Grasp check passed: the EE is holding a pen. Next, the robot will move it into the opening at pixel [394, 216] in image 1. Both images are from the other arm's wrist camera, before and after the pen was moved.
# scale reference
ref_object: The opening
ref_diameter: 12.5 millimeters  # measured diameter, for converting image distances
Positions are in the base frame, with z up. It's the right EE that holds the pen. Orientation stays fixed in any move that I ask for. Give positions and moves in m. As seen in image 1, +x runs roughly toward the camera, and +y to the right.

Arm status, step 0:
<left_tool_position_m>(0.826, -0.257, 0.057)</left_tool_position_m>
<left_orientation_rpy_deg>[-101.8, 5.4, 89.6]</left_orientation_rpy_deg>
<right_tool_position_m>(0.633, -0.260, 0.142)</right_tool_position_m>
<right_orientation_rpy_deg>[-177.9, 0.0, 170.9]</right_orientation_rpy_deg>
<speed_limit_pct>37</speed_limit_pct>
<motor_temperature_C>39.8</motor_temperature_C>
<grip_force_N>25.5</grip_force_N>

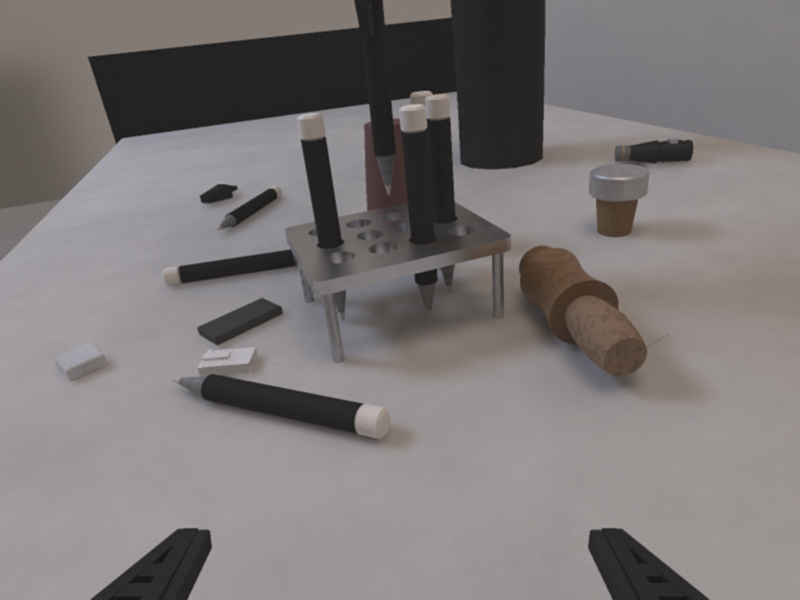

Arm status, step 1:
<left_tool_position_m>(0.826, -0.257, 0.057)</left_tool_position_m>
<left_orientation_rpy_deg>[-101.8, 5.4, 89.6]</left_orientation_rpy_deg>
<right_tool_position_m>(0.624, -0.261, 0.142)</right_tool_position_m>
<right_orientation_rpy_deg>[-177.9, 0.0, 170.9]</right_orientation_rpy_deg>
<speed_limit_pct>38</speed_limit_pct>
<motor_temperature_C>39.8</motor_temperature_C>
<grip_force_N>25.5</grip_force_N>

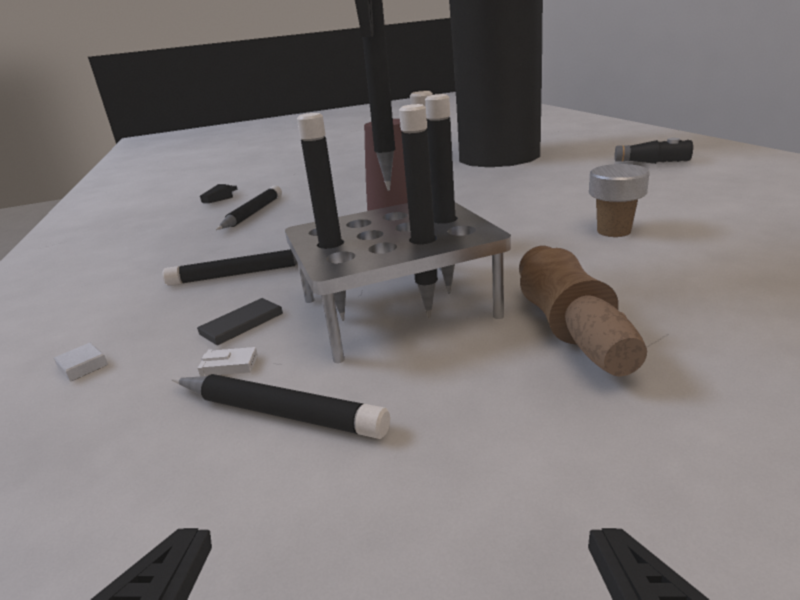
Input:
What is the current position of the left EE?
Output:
(0.826, -0.257, 0.057)

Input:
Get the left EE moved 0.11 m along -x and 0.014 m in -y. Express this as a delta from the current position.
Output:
(-0.110, -0.014, 0.000)
